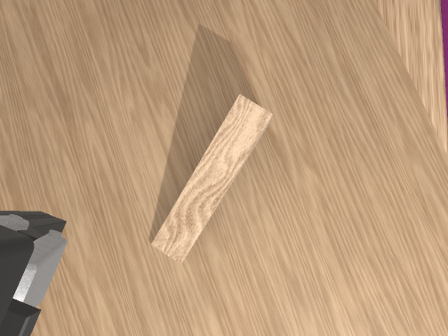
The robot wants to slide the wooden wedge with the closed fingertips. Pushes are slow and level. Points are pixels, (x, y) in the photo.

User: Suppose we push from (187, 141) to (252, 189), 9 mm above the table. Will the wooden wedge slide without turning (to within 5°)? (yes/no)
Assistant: no
